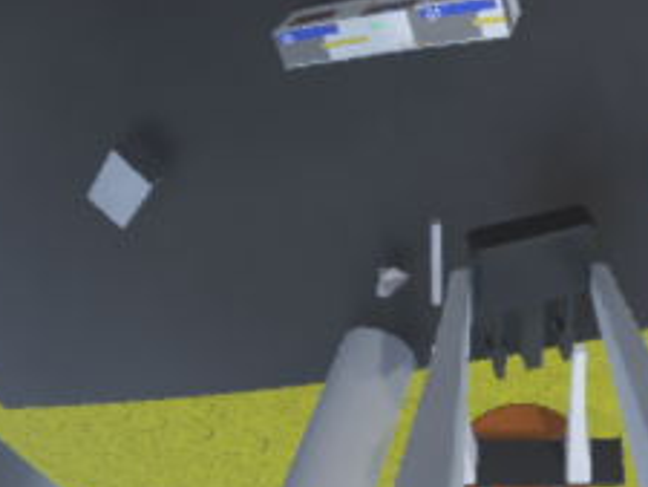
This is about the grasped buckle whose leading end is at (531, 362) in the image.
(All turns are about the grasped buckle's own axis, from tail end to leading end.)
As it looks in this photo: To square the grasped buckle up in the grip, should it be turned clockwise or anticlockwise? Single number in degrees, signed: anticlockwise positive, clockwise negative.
-16.0
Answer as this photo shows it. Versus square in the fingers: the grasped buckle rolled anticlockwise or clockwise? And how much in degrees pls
Anticlockwise, 16.0°
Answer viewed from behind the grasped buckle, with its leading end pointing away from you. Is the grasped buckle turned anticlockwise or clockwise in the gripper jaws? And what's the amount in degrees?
Anticlockwise, 16.0°
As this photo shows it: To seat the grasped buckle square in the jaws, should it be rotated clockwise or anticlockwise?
Clockwise
